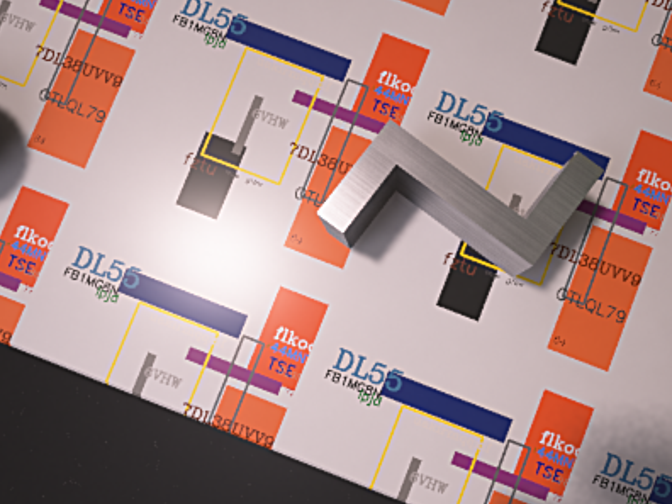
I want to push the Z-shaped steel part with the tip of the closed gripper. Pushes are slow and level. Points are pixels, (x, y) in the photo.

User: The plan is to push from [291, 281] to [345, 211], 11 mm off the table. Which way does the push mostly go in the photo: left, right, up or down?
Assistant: up

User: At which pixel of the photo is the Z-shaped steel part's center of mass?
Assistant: [455, 203]

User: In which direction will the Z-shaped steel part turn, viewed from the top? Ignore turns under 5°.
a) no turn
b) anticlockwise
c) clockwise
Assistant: c
